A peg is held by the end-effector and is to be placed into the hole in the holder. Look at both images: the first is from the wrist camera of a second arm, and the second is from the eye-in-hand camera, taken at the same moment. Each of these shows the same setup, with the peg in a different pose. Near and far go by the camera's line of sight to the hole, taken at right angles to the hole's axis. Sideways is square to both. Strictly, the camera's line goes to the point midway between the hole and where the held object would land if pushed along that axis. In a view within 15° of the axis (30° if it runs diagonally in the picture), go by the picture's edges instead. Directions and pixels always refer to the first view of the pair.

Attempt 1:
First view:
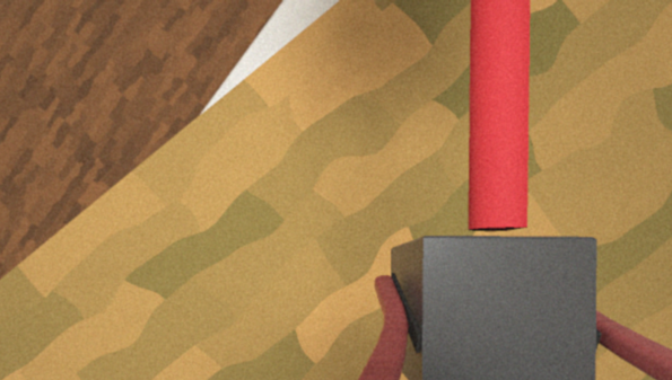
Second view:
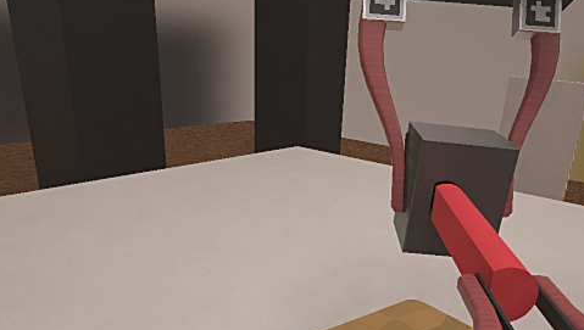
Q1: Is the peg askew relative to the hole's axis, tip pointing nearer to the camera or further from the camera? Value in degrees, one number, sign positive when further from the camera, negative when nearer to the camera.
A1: 1

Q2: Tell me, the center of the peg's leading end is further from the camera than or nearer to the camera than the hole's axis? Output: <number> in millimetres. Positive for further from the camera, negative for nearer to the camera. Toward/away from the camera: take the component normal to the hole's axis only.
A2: 0.0
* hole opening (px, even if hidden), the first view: x=499, y=242
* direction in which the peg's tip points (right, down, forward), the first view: [-0.01, 1.00, 0.01]

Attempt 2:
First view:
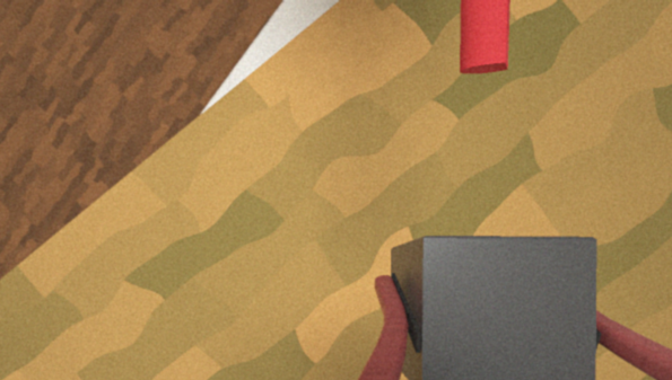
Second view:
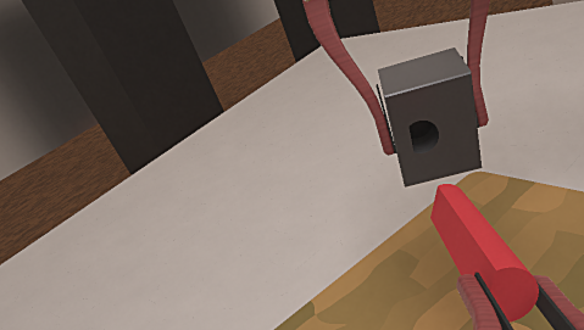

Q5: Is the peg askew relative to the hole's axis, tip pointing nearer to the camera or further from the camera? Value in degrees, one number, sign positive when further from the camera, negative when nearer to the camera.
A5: 14

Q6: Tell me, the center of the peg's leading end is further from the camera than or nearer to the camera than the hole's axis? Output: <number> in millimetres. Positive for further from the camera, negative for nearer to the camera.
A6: 4.4
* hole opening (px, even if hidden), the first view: x=499, y=242
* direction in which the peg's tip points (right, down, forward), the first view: [0.06, 0.97, 0.23]
